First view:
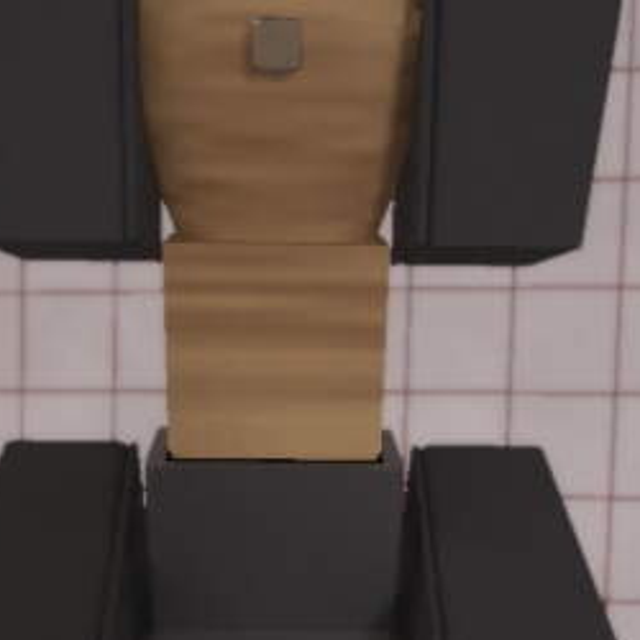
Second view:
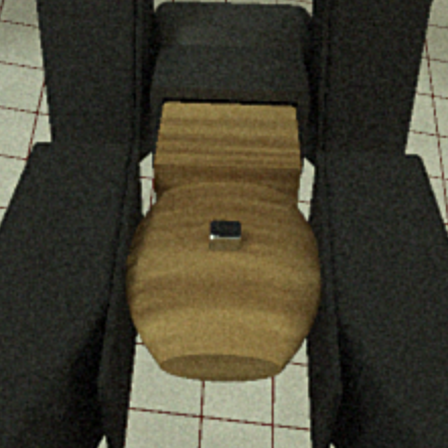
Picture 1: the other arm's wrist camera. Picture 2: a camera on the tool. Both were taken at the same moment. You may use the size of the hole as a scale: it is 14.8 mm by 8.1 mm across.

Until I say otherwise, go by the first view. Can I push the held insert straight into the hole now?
Yes. It's lined up and straight, so guide it straight in.

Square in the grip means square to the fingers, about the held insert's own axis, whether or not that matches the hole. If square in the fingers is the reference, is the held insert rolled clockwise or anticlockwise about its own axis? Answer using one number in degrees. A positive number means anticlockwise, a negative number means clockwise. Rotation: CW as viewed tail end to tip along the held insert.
0

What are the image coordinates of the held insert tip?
(274, 444)

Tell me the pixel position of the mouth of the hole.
(274, 446)

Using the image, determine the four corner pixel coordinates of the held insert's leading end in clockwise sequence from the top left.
(182, 429), (367, 432), (375, 459), (173, 457)

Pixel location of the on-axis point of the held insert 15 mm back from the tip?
(276, 217)

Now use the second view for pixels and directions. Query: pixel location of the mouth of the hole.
(228, 133)

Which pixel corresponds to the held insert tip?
(228, 133)

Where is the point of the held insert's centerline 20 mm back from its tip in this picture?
(225, 235)

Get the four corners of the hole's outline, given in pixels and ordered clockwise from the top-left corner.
(161, 97), (297, 102), (292, 166), (162, 162)

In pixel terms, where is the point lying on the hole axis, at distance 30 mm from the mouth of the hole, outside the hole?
(223, 302)

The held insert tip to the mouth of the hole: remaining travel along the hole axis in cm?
0.01 cm

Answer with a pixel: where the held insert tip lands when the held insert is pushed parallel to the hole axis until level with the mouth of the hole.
(228, 133)

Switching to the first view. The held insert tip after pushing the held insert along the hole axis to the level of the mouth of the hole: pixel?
(274, 446)
